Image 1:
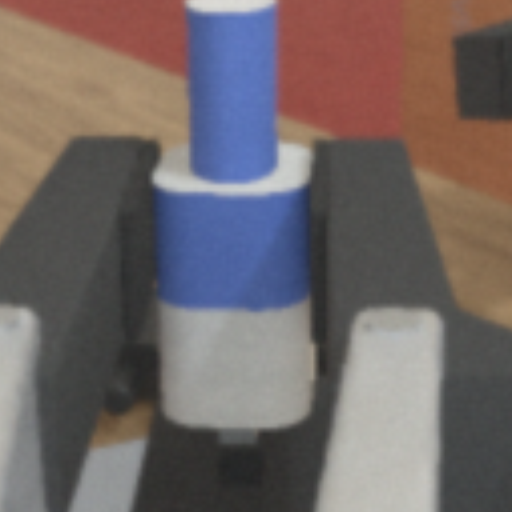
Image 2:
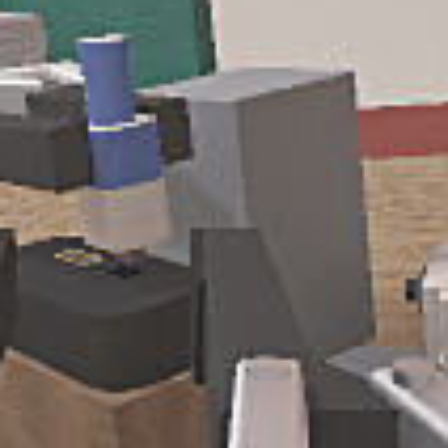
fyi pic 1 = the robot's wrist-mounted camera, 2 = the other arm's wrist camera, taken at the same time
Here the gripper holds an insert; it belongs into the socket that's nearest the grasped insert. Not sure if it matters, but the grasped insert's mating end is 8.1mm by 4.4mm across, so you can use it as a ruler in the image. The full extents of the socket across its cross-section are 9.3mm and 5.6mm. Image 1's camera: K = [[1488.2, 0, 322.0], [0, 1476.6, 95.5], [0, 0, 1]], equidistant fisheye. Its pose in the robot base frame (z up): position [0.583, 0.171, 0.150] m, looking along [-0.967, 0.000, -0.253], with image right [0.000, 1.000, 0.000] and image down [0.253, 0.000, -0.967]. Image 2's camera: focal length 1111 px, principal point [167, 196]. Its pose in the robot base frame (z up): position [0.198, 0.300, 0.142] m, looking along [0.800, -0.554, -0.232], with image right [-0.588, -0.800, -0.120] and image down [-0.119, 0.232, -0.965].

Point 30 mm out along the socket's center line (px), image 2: [109, 154]
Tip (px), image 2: [130, 259]
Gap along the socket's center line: 4 mm
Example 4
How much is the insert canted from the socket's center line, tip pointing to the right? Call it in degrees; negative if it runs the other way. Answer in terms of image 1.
0
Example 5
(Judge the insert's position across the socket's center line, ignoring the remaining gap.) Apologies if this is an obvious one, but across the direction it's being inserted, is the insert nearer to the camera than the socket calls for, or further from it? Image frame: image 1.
further
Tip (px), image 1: [240, 428]
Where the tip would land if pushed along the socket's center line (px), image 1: [241, 456]
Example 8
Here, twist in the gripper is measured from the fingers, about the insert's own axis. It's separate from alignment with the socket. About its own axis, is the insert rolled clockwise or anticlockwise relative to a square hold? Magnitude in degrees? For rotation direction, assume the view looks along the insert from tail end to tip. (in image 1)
Can't tell exactly from this view: probably between 15 degrees clockwise and 14 degrees anticlockwise. A closer look or another angle would help.
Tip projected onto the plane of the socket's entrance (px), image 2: [132, 274]
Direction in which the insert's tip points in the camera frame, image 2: [0.12, 0.97, 0.23]
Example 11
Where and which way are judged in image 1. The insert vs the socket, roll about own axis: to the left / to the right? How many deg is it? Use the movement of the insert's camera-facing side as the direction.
Can't tell exactly from this view: probably between 17 degrees left and 12 degrees right. I'd look again from closer, or from another side.
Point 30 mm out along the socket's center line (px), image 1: [235, 240]
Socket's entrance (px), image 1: [240, 467]
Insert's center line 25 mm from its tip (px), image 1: [235, 240]
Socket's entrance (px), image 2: [125, 272]
